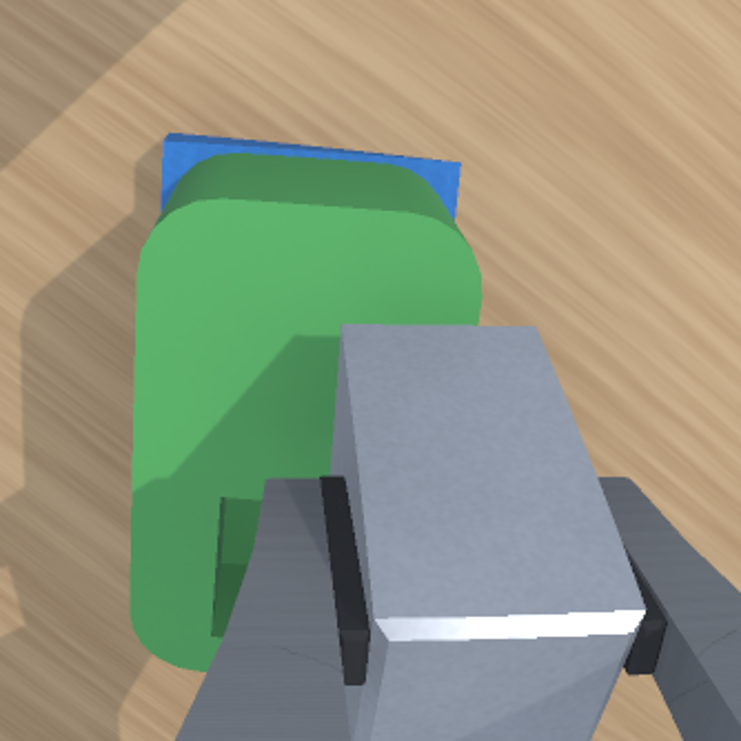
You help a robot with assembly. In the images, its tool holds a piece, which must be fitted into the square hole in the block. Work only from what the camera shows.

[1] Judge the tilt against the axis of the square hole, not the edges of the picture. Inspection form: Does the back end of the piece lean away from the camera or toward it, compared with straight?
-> The back end leans 12° away from the camera.

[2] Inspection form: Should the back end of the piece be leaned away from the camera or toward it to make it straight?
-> The back end should be leaned 12° toward the camera.

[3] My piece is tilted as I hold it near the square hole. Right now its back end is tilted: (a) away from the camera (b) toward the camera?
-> a

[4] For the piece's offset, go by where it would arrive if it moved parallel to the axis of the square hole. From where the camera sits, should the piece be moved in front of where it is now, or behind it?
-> behind

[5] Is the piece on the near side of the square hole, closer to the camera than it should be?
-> Yes

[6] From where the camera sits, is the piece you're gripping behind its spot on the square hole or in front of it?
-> In front

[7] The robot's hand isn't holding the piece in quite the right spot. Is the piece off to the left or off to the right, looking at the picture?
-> It's off to the right.

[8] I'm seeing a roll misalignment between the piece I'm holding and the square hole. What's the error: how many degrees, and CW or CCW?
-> 3° CCW

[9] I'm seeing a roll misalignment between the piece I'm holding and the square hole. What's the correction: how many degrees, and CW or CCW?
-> 3° CW
